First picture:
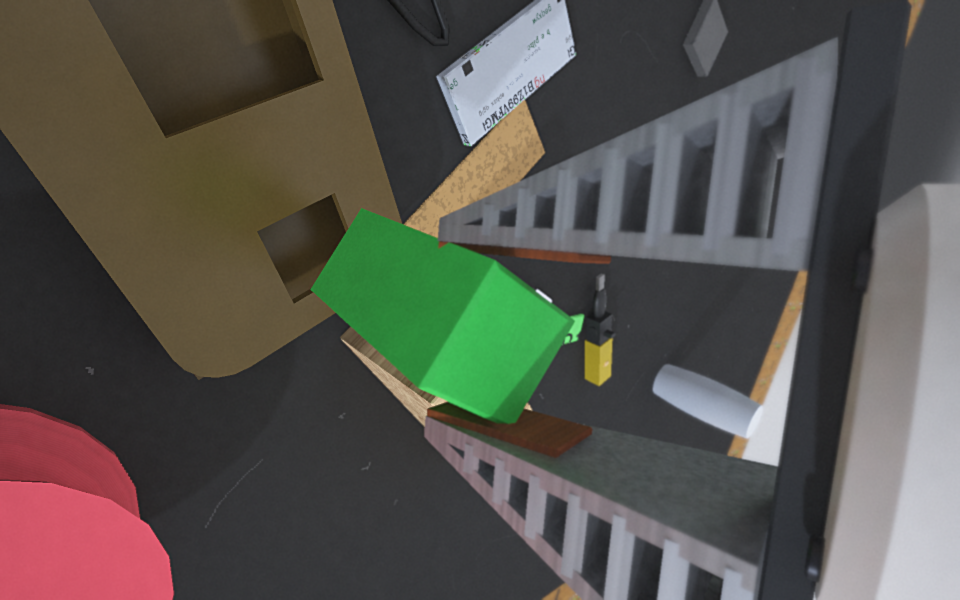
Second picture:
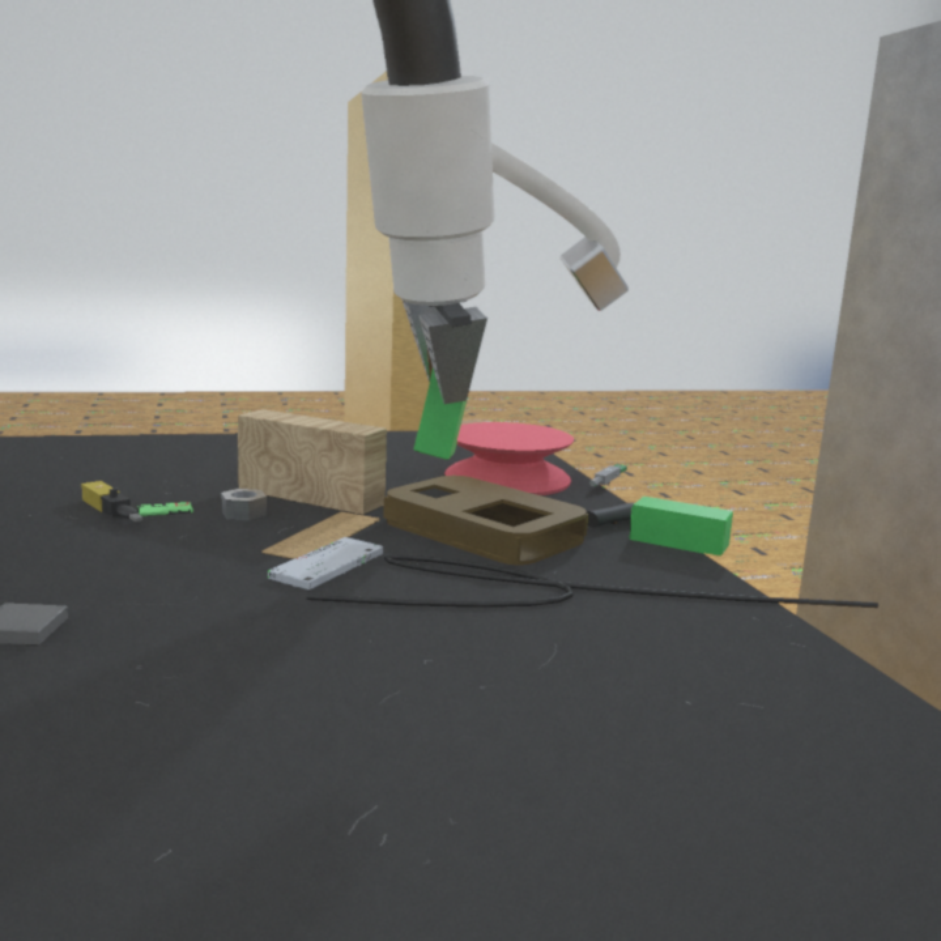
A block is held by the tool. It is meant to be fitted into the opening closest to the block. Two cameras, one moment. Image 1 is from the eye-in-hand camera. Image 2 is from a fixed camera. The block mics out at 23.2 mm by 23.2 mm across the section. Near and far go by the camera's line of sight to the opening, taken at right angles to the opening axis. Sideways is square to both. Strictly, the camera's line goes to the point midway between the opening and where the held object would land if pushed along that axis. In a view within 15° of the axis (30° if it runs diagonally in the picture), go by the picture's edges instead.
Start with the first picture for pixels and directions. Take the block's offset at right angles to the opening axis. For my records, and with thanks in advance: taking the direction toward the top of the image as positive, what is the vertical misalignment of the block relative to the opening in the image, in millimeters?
+2 mm
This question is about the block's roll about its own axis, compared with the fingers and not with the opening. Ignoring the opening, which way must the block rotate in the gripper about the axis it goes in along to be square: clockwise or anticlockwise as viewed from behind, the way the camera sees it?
anticlockwise
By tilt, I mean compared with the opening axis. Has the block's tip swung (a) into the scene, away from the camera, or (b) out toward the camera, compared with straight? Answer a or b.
a
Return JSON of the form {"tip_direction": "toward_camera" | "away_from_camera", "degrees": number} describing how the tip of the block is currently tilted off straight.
{"tip_direction": "away_from_camera", "degrees": 11}
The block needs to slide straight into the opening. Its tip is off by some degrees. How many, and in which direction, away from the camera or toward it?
11 degrees, away from the camera.
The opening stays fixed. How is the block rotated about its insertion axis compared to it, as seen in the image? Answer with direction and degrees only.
counterclockwise 33 degrees
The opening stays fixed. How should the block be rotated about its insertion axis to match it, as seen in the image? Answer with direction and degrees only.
clockwise 33 degrees
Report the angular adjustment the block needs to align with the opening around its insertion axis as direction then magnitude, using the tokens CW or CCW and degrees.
CW 33
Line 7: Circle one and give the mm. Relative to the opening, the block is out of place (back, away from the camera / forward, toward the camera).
Back, away from the camera, 1 mm
